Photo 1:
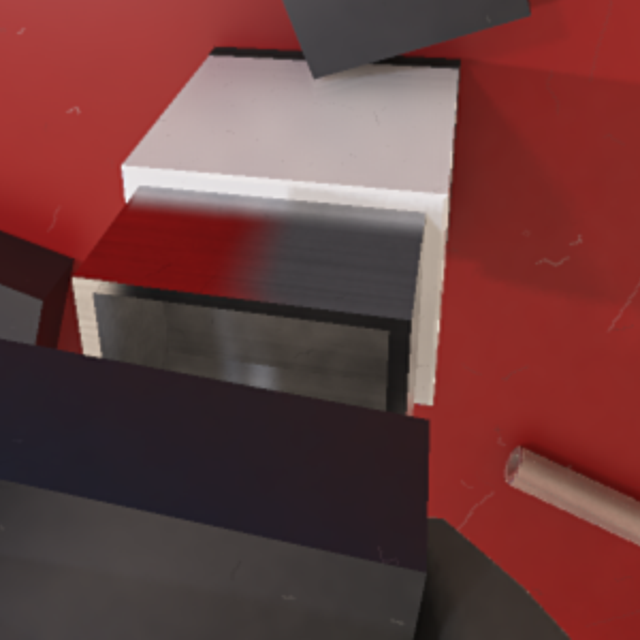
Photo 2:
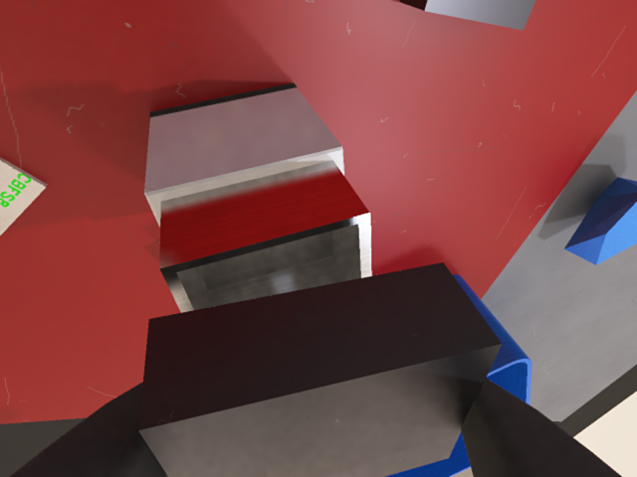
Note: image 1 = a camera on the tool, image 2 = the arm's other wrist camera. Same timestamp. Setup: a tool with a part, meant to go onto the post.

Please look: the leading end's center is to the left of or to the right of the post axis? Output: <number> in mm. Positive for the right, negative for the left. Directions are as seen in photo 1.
-1
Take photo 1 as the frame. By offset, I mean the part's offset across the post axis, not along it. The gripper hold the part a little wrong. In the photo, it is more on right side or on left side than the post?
Left side
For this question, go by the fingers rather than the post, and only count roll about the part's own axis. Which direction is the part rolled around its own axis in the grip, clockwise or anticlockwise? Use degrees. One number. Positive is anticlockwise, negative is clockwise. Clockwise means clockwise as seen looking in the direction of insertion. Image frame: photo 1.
1
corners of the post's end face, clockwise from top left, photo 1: (72, 277), (411, 320), (401, 519), (100, 464)
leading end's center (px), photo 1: (188, 504)
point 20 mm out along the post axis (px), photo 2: (305, 368)
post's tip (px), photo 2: (282, 295)
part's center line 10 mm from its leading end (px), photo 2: (321, 403)
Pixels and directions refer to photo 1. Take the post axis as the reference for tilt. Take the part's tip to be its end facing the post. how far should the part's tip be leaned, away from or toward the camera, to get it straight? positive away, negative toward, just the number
-2°
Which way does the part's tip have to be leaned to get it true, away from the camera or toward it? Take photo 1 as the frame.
Toward
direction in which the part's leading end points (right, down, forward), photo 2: [-0.24, -0.62, 0.75]
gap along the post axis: 17 mm
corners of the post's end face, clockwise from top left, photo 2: (159, 268), (370, 212), (372, 314), (207, 365)
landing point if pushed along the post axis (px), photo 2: (288, 293)
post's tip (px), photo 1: (238, 400)
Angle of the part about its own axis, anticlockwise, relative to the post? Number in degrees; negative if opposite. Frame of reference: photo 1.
-5
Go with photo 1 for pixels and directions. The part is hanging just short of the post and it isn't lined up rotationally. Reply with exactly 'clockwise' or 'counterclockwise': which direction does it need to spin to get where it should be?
counterclockwise
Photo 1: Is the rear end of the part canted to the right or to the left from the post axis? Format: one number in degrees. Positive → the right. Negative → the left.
2
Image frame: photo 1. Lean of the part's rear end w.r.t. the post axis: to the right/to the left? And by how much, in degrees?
2° right
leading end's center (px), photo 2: (308, 356)
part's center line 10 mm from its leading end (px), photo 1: (162, 581)
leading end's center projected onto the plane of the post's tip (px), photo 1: (228, 398)
